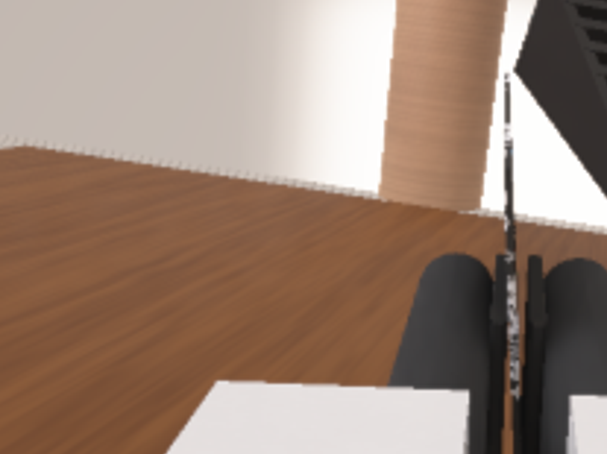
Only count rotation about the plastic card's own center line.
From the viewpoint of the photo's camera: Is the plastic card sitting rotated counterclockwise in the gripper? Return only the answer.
Yes
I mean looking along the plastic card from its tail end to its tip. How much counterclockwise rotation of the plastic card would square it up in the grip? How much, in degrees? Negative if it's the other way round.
-4
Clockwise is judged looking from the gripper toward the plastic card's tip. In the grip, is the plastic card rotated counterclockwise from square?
Yes
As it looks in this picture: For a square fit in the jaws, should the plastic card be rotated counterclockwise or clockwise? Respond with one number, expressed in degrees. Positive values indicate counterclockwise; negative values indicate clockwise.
-4
